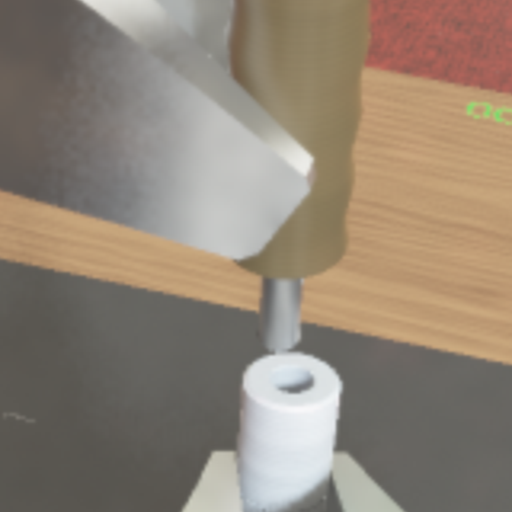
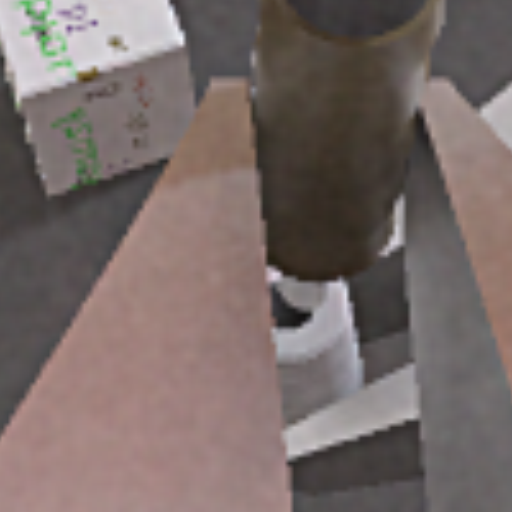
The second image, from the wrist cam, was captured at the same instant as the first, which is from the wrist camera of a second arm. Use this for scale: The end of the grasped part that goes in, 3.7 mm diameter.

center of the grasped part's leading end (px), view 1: (278, 337)
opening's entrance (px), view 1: (292, 379)
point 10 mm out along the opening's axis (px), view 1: (300, 289)
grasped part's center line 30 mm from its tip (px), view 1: (296, 51)
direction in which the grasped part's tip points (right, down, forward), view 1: [0.01, 0.65, 0.76]
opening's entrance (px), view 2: (286, 304)
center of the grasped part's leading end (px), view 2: (304, 287)
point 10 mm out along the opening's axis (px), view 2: (273, 247)
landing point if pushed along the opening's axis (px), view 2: (311, 318)
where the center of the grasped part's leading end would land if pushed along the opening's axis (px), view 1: (274, 387)

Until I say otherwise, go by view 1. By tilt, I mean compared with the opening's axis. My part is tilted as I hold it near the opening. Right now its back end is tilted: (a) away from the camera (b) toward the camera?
b

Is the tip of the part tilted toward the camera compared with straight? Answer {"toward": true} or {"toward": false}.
{"toward": false}

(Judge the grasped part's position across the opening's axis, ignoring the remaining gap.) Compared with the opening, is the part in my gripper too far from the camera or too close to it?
It's too close to the camera.

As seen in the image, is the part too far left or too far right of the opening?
Too far left

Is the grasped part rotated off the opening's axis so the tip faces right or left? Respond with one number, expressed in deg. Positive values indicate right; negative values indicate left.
0.8

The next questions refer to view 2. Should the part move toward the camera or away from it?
away

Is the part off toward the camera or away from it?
toward
